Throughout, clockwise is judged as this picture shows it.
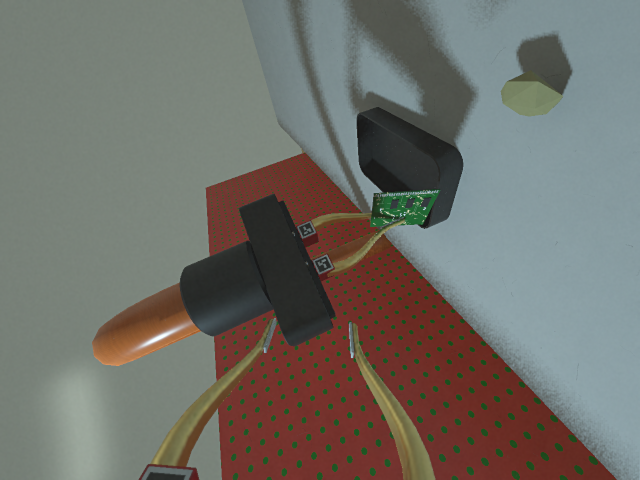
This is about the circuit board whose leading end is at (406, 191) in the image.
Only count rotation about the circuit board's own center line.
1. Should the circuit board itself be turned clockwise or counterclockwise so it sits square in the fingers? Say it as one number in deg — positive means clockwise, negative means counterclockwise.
-25

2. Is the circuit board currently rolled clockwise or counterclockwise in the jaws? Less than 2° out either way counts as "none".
clockwise

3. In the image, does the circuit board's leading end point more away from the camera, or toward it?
toward
